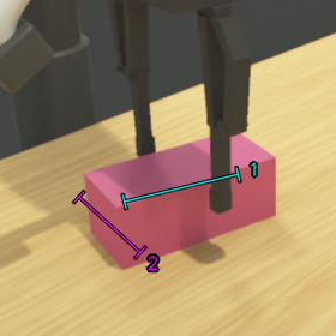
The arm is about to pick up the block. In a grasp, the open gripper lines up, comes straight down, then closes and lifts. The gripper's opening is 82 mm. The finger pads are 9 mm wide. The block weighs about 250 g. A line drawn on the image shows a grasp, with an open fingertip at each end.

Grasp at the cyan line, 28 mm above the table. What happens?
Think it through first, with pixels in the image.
Open fingertips: (124, 201) and (237, 174)
Way in: a finger hits the block at (241, 153).
Answer: A finger hits the block on the way in.
